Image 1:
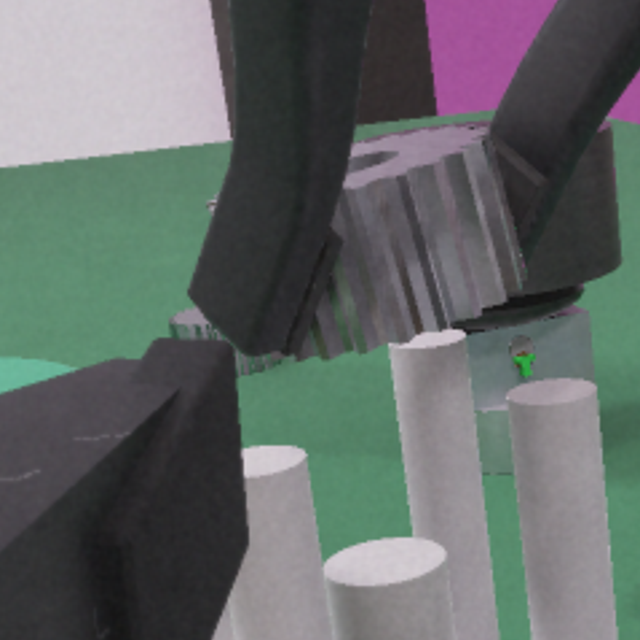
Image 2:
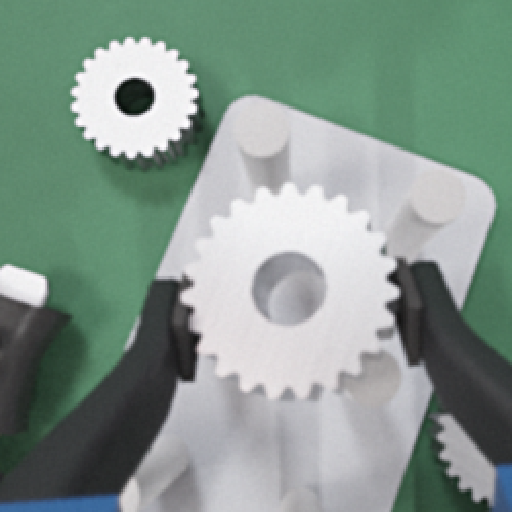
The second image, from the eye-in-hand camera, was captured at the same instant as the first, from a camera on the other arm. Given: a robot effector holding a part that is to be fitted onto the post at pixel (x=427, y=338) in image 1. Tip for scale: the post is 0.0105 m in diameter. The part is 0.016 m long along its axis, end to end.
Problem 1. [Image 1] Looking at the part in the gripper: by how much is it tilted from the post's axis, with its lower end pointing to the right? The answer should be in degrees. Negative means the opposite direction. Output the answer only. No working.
8.7
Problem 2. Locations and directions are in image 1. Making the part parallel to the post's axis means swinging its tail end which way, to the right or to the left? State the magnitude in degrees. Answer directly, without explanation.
Right, 8.7°
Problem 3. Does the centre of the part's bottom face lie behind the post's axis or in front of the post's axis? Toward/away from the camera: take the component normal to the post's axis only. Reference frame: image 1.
In front
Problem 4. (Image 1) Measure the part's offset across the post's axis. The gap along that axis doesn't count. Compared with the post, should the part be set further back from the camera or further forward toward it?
Further back
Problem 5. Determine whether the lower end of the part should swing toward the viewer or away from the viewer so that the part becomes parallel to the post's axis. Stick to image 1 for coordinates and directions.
Toward
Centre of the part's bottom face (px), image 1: (390, 309)
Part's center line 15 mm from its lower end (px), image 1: (352, 178)
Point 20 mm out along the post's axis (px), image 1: (409, 189)
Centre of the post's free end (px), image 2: (438, 195)
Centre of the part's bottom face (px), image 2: (302, 305)
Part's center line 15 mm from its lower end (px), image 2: (289, 289)
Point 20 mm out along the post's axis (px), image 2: (460, 168)
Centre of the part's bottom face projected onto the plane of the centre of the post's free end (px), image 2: (302, 310)
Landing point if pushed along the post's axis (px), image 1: (403, 408)
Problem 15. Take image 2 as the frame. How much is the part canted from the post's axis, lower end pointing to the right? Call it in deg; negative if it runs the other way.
7.4
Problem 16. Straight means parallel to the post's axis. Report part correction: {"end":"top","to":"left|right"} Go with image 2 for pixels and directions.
{"end":"top","to":"right"}
